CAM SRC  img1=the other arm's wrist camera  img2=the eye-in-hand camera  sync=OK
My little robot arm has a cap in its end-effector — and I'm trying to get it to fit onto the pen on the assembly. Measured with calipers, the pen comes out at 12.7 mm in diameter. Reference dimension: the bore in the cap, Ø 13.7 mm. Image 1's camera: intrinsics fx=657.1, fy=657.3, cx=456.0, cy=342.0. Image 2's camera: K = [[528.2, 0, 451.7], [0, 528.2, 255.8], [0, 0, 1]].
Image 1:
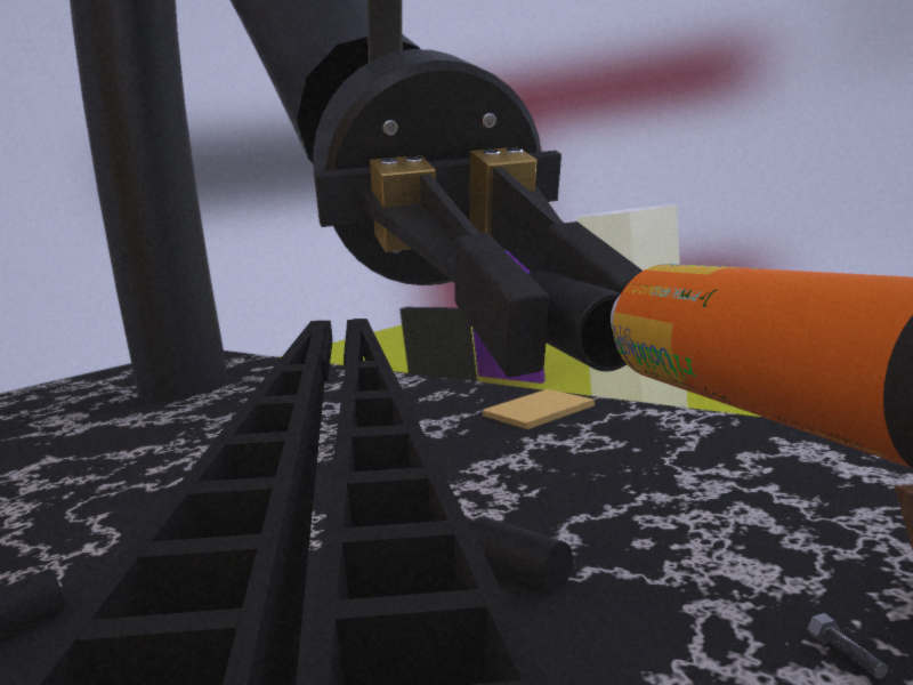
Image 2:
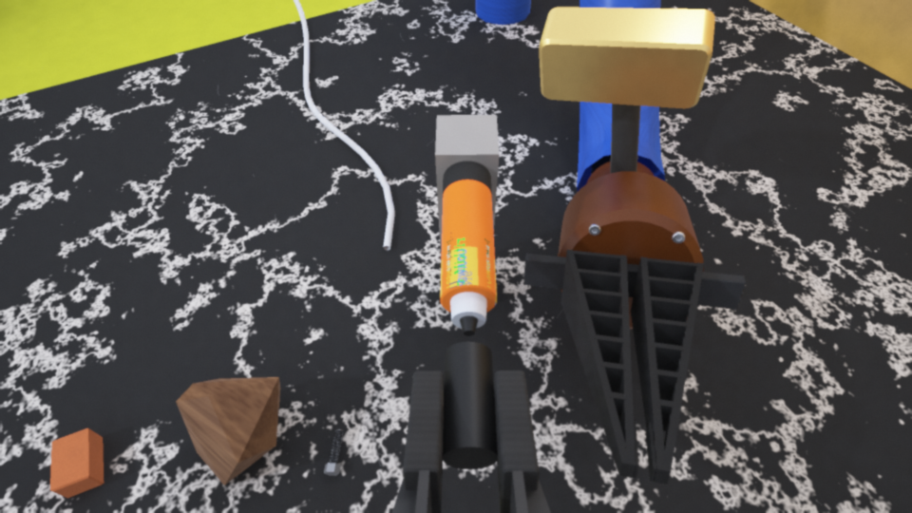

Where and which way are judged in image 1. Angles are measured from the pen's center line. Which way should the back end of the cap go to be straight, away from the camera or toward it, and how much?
Away from the camera, 2 degrees.
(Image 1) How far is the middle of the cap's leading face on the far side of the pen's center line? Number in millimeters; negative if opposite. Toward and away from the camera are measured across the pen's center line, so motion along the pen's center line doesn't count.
+1.9
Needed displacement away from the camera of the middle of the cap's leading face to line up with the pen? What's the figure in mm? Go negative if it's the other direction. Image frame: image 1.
-1.9
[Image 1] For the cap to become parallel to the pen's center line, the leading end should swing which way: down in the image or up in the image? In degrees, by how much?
Up, 5°
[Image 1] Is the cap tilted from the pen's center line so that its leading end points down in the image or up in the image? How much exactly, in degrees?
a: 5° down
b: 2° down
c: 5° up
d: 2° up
a
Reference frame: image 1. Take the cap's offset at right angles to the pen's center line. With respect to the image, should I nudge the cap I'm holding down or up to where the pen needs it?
up
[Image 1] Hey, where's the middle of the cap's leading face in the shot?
[612, 333]
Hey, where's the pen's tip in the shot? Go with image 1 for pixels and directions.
[624, 314]
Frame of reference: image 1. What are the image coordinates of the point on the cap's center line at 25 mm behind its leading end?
[556, 309]
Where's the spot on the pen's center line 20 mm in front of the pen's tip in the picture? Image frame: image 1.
[575, 304]
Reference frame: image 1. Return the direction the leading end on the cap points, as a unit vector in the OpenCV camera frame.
[0.30, 0.23, -0.92]
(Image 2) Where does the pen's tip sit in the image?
[469, 333]
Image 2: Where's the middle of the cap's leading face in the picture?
[468, 354]
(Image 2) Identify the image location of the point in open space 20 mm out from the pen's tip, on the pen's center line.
[469, 390]
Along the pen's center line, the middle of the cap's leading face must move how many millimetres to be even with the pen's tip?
5.5 mm
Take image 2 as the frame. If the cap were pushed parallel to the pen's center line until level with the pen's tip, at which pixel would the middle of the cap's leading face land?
[468, 339]
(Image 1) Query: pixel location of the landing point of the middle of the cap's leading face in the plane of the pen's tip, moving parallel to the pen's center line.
[627, 337]
